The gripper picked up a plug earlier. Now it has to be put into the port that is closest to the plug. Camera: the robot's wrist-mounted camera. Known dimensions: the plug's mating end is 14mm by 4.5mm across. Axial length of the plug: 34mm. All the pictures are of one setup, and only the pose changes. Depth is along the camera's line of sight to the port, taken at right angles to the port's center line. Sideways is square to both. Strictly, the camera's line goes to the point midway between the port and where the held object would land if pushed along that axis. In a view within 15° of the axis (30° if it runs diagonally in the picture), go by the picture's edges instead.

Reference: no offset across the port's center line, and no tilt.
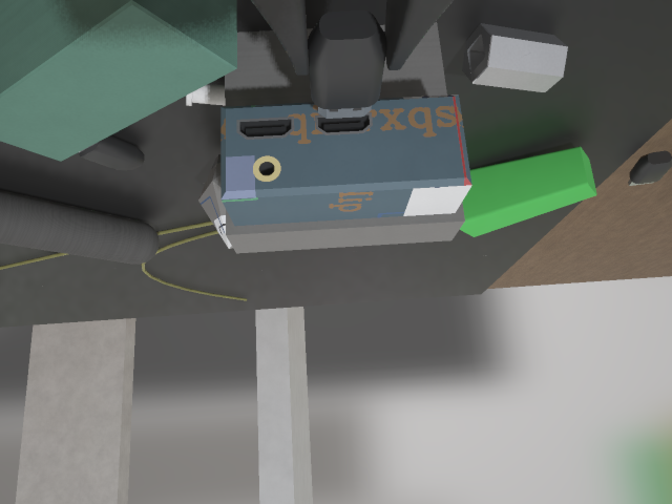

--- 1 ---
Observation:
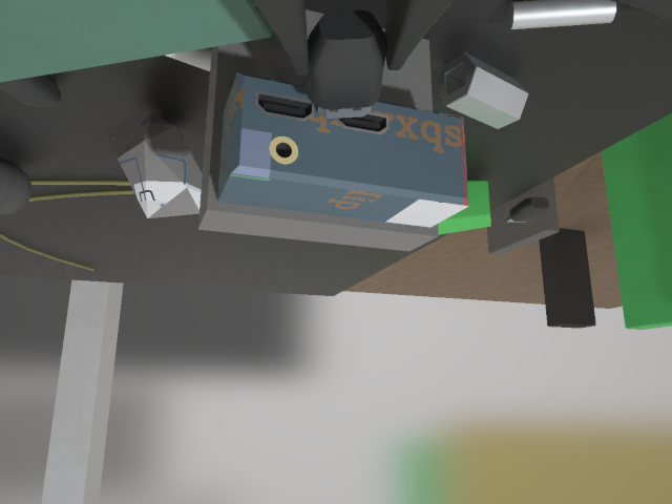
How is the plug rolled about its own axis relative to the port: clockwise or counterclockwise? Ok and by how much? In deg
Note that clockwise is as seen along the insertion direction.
4 degrees counterclockwise
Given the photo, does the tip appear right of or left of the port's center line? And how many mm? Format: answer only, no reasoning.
5.5 mm left
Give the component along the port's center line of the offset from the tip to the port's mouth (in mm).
2.5

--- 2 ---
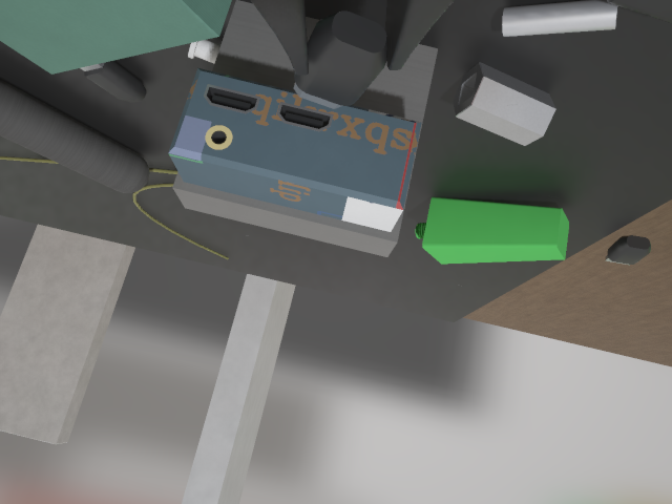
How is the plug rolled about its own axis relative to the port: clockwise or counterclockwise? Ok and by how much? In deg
1 degree counterclockwise
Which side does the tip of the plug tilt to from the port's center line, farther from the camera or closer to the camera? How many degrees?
7 degrees farther
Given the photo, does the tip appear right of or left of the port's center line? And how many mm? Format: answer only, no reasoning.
3.7 mm right
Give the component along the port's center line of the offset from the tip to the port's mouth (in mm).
13.3

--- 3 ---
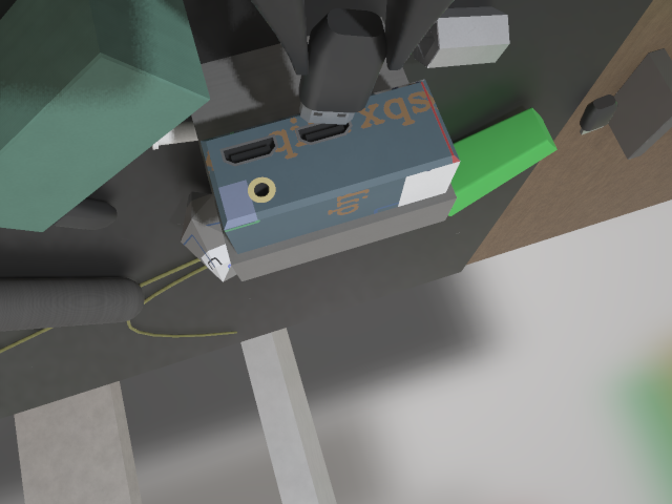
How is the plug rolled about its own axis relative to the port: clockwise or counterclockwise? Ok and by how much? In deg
13 degrees clockwise
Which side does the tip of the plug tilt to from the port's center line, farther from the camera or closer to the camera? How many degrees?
4 degrees closer
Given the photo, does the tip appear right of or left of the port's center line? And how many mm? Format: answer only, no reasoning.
0.5 mm right
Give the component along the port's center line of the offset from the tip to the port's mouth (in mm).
10.3
